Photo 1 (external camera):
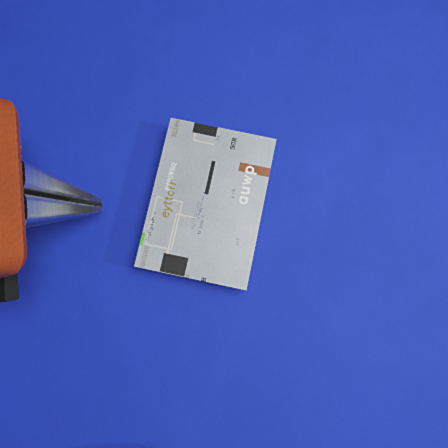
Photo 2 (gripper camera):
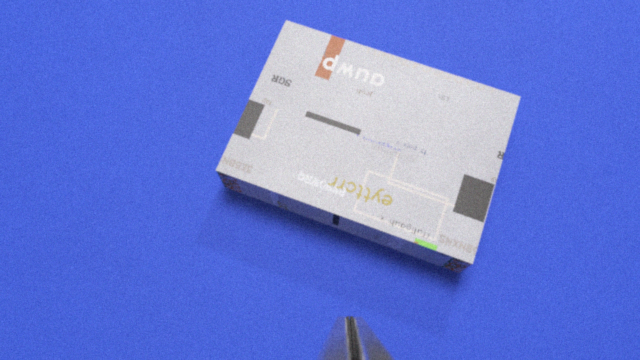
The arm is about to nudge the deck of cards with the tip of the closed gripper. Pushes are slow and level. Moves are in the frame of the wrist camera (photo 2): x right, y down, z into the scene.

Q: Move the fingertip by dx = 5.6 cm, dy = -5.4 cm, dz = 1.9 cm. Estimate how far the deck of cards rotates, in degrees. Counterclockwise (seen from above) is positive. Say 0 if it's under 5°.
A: 39

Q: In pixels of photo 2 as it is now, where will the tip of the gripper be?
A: (505, 159)
